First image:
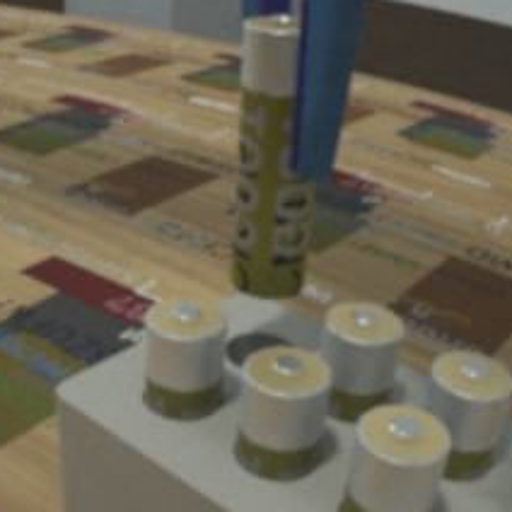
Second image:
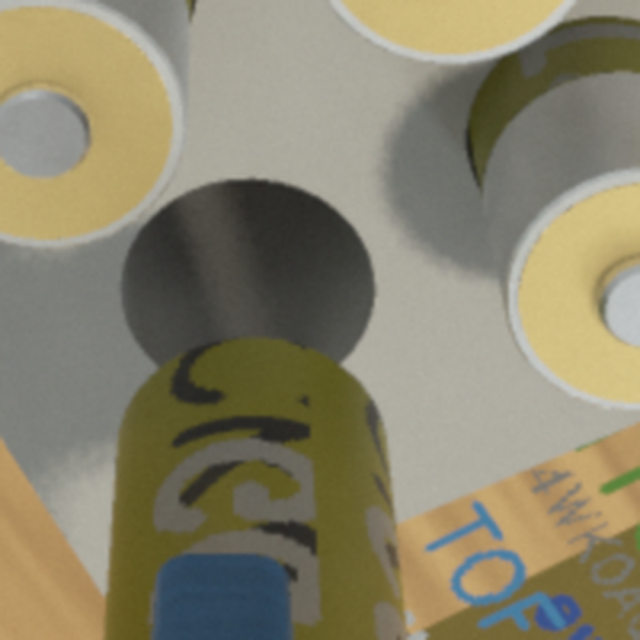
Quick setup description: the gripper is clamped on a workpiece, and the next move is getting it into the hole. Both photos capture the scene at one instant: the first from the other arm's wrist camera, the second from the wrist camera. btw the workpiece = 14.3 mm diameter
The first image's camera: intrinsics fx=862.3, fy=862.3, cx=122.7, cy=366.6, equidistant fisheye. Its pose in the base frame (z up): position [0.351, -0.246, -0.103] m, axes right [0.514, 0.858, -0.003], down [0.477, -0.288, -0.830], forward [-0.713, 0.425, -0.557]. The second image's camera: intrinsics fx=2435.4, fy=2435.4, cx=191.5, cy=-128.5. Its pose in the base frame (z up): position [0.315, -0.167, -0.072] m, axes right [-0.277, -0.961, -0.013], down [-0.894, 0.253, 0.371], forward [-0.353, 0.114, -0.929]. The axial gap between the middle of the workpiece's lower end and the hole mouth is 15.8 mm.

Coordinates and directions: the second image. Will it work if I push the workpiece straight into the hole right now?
Yes. It's lined up and straight, so guide it straight in.
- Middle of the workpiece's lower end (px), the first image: (267, 283)
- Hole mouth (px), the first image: (260, 352)
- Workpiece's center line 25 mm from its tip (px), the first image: (277, 160)
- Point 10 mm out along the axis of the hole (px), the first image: (265, 308)
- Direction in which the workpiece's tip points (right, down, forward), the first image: [0.00, 0.83, 0.56]
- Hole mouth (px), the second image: (247, 290)
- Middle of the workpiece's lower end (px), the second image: (252, 448)
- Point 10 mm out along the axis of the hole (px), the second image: (249, 387)
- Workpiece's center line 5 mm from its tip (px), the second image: (253, 506)
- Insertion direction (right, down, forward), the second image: [0.01, -0.37, 0.93]
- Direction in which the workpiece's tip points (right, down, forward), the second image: [0.01, -0.37, 0.93]
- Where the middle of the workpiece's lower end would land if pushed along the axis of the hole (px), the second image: (249, 290)
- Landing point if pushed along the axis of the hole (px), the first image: (260, 352)

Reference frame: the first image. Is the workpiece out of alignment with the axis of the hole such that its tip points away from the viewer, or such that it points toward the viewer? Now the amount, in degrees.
0 deg

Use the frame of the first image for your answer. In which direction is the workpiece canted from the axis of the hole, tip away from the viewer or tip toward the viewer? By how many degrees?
0 deg
